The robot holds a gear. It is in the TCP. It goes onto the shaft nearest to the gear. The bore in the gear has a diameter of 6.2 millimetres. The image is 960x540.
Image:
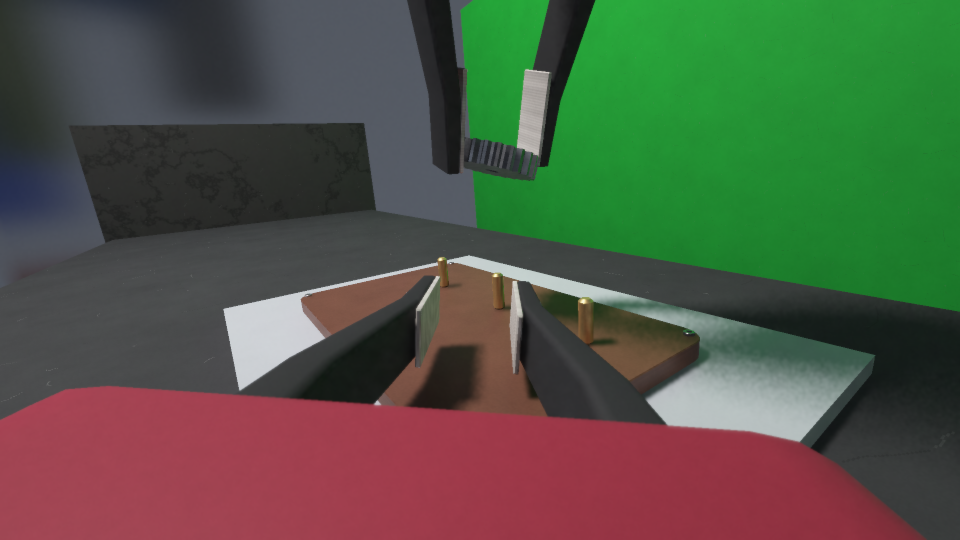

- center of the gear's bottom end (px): (491, 170)
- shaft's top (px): (497, 273)
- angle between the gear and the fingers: 22 degrees
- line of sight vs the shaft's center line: 75 degrees
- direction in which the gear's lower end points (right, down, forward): [-0.21, 0.97, 0.14]
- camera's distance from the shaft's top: 19.3 cm
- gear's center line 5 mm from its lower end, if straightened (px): (491, 159)
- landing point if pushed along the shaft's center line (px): (498, 273)

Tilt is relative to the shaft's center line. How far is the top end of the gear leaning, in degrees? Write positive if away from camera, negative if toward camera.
+7°

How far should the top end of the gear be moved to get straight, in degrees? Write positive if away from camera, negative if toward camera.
-7°

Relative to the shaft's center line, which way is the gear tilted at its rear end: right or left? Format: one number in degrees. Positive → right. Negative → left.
+16
